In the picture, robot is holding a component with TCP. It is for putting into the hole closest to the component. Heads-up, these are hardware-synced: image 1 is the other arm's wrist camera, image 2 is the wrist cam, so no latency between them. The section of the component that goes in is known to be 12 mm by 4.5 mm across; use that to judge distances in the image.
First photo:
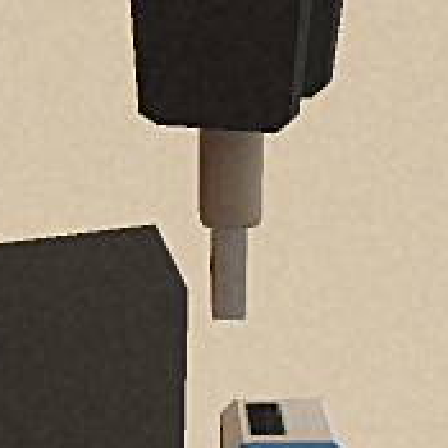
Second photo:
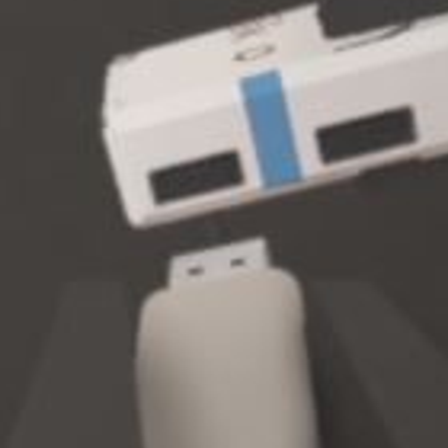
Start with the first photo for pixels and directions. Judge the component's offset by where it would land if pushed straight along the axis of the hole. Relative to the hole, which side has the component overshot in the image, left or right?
Left
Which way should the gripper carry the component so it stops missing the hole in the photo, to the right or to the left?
It should carry it to the right.
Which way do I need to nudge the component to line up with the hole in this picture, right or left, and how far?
Right, 5.9 mm
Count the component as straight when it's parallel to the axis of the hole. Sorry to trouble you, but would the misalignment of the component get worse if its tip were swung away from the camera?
No
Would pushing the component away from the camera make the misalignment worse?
No
